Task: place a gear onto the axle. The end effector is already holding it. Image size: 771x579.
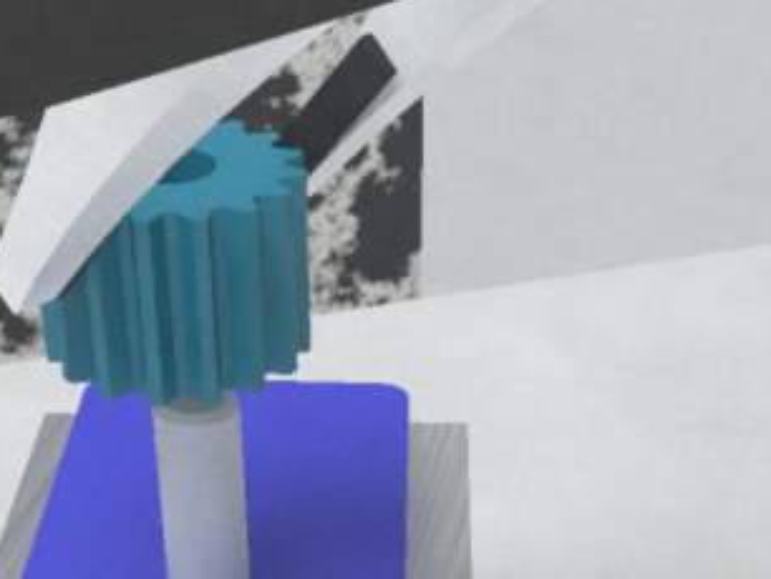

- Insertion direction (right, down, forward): [-0.07, 0.81, 0.59]
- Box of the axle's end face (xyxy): [160, 380, 230, 414]
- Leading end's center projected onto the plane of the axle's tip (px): [184, 402]
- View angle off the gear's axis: 62°
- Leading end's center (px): [180, 341]
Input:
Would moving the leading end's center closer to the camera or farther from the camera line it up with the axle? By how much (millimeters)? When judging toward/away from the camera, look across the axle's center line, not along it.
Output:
Farther, 1.2 mm
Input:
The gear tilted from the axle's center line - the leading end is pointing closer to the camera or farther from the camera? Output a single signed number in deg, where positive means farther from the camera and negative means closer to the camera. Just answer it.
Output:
0
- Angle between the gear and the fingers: 41°
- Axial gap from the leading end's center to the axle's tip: 8.8 mm
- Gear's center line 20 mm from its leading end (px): [169, 194]
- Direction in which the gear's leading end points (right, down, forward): [-0.08, 0.81, 0.59]
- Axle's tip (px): [195, 396]
